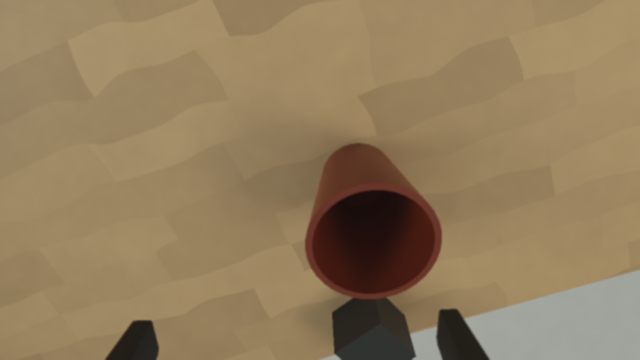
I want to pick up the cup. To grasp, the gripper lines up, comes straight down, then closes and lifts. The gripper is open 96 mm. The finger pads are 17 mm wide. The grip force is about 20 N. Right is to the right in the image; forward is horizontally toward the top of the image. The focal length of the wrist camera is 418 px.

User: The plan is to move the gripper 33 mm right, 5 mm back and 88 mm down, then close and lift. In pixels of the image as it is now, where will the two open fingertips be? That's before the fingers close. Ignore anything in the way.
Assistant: (275, 218) and (454, 211)

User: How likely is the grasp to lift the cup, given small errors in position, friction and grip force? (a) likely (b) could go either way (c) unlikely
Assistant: a
